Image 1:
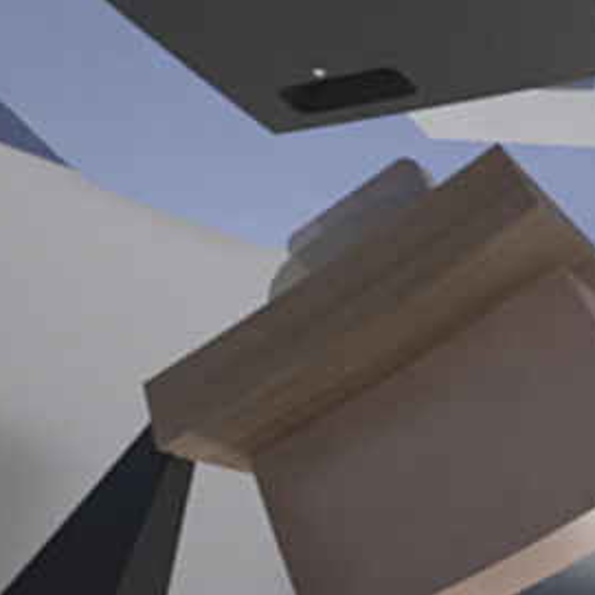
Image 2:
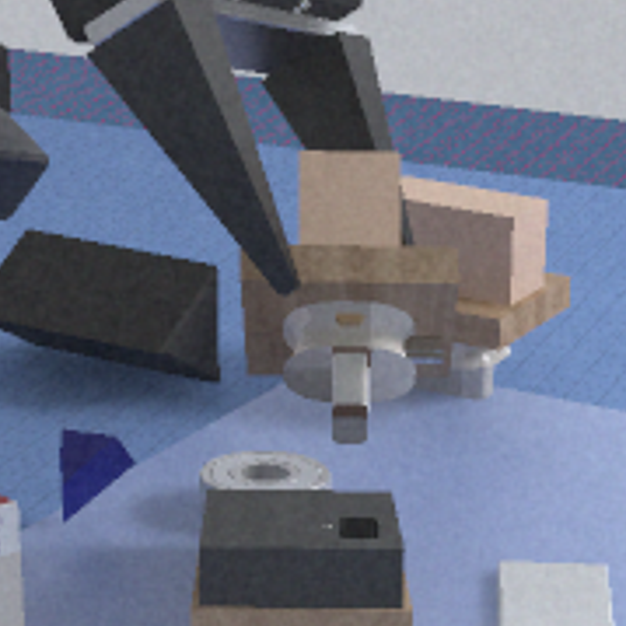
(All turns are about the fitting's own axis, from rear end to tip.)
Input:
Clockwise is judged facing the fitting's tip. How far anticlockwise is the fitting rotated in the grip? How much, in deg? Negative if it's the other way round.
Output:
-30
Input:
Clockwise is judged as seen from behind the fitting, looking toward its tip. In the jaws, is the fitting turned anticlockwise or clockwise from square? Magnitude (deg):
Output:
anticlockwise, 30°
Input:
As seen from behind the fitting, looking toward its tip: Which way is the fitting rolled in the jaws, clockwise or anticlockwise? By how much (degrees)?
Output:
anticlockwise, 30°
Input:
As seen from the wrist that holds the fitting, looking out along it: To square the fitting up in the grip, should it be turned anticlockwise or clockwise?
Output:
clockwise
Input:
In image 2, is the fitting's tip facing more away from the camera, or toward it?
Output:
toward
